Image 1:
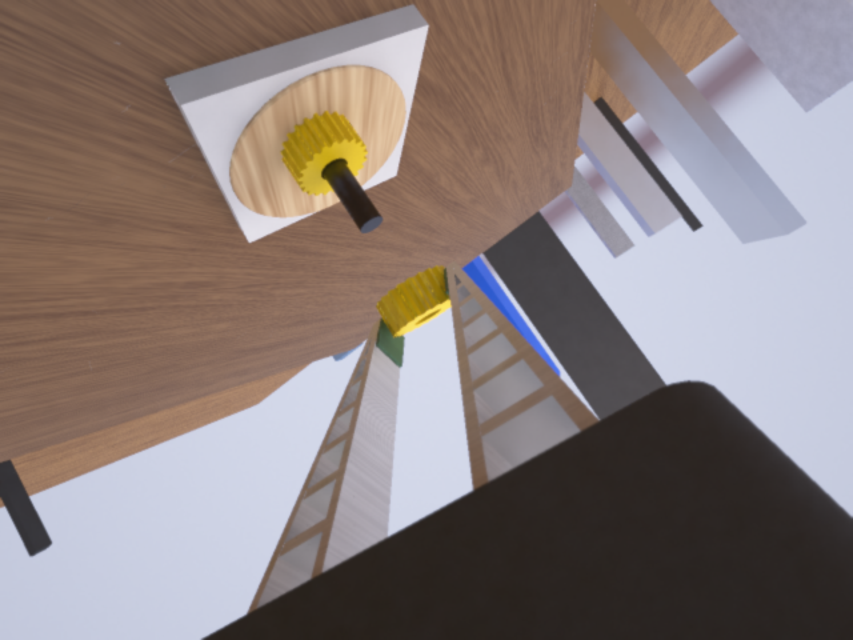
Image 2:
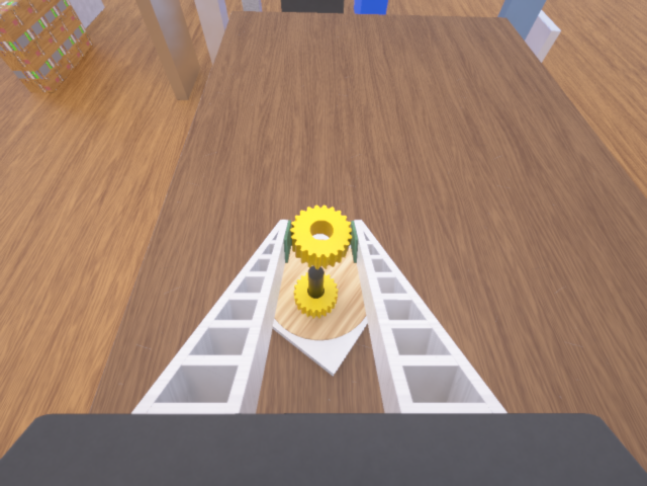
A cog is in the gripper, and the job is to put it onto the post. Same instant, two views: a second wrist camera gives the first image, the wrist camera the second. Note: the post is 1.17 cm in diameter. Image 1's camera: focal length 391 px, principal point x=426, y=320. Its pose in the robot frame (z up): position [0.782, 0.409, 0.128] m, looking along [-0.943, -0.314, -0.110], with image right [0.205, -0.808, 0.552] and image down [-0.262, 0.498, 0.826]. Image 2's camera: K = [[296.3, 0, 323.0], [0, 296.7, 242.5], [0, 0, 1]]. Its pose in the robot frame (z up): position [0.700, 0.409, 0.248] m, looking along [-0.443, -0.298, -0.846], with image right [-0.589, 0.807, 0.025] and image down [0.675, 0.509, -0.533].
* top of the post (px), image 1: x=371, y=225
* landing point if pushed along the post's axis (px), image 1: x=371, y=229
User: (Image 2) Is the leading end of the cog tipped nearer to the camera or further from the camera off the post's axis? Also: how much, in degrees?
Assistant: further, 2 degrees
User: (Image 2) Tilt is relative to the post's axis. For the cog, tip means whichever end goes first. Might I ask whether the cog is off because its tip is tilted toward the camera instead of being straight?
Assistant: No
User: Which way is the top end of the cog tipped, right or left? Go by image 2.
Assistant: It's tipped right.
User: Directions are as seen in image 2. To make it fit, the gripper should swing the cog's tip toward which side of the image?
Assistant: Right
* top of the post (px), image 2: x=316, y=272
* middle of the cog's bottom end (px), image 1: x=410, y=287
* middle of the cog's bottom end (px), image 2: x=320, y=243
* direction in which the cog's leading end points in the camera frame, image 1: [-0.51, -0.85, 0.12]
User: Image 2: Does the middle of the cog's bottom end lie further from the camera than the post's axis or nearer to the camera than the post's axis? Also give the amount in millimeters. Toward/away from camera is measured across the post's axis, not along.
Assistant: further, 4 mm
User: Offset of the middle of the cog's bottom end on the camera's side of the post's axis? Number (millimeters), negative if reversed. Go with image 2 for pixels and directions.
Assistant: -4
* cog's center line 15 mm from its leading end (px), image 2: x=321, y=230
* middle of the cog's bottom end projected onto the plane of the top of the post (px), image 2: x=319, y=267
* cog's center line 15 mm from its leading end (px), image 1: x=427, y=316
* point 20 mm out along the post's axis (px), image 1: x=396, y=261
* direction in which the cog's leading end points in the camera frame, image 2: [-0.07, 0.51, 0.86]
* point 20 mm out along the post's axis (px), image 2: x=316, y=258
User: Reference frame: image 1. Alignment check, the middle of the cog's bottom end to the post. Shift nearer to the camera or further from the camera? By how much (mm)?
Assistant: nearer, 4 mm
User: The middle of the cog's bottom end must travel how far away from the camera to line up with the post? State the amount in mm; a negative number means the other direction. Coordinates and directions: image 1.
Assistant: -4
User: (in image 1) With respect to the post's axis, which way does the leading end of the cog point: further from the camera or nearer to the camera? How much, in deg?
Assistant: further, 1 degree
